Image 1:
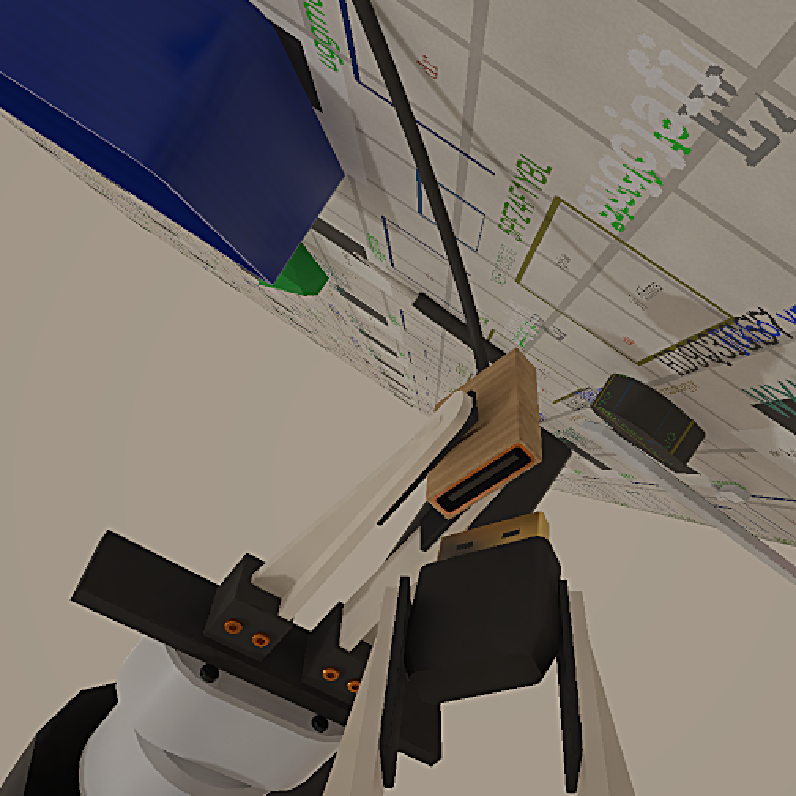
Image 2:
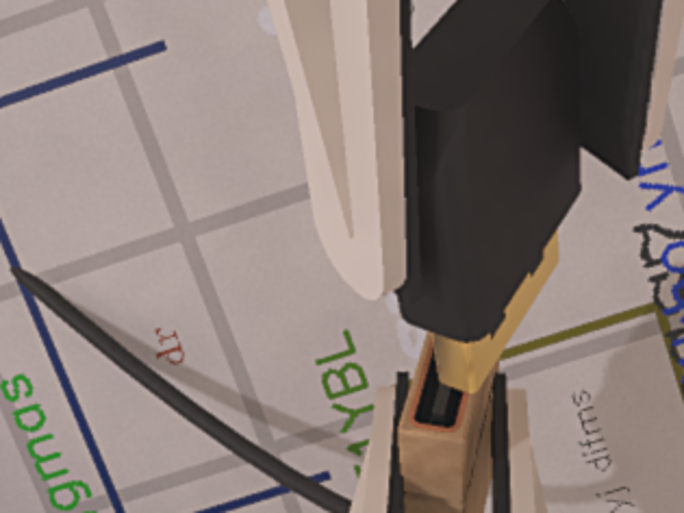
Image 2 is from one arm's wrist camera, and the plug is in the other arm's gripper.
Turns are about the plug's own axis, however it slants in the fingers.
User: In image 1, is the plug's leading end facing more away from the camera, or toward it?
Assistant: Away

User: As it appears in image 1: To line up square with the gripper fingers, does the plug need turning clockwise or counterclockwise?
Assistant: Clockwise

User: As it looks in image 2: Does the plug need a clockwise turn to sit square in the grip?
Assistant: Yes

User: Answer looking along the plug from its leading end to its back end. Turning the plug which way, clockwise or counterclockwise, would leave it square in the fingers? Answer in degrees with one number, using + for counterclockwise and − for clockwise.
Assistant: 23
